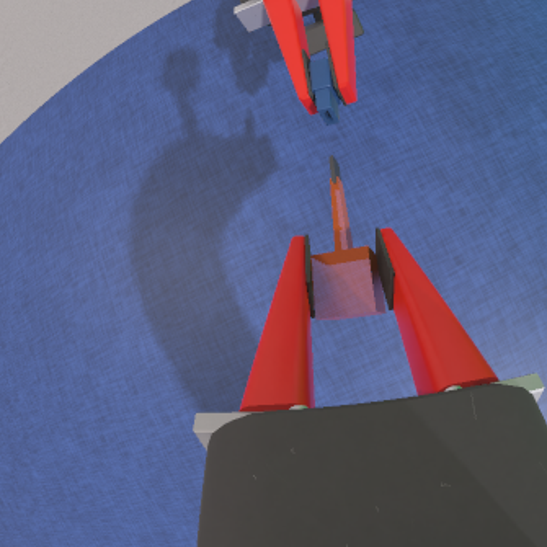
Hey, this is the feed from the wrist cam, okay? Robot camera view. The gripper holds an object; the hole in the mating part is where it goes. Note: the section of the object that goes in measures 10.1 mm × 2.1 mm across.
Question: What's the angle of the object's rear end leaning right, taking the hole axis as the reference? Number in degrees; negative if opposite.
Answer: 0.9
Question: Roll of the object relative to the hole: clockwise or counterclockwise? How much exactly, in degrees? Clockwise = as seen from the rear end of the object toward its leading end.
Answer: Unclear from this view: probably between 24.0 degrees clockwise and 9.0 degrees counterclockwise. A closer look or another angle would help.
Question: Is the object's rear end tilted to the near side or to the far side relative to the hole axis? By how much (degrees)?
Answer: Far side, 0.3 degrees
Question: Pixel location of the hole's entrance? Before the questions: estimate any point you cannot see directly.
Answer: [328, 116]
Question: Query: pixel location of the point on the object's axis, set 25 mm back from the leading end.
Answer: [340, 213]
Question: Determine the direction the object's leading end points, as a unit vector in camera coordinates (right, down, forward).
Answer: [-0.11, -0.97, 0.24]
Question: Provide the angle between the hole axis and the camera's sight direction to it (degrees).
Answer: 57.2 degrees
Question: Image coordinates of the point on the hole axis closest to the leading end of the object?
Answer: [333, 159]
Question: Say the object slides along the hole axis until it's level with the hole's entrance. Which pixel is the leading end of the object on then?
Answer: [328, 116]
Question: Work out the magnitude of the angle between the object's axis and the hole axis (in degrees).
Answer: 0.9 degrees
